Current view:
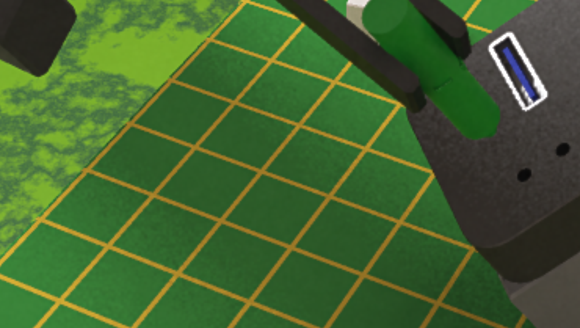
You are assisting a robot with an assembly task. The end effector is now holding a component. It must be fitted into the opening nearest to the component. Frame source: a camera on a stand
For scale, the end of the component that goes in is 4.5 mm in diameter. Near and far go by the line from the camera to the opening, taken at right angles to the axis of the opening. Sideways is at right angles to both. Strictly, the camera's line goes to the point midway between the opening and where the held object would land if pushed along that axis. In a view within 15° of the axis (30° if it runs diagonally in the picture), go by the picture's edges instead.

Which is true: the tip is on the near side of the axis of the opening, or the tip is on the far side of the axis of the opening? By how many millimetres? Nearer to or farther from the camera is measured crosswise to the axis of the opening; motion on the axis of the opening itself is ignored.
Near side, 3.3 mm

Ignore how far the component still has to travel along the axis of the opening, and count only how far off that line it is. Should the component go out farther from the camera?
Yes

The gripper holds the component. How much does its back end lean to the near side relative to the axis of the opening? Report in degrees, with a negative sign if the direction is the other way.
+7

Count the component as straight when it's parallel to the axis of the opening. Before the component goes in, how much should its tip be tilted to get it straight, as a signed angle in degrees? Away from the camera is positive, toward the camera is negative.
-7°

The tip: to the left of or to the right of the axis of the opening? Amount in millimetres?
Right, 0.5 mm
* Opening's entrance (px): (524, 175)
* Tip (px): (489, 131)
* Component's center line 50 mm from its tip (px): (414, 45)
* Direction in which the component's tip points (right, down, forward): [0.43, 0.38, 0.82]
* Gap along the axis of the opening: 28.0 mm
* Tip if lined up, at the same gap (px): (483, 125)
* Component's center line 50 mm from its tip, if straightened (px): (405, 29)
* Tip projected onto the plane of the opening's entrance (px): (530, 180)
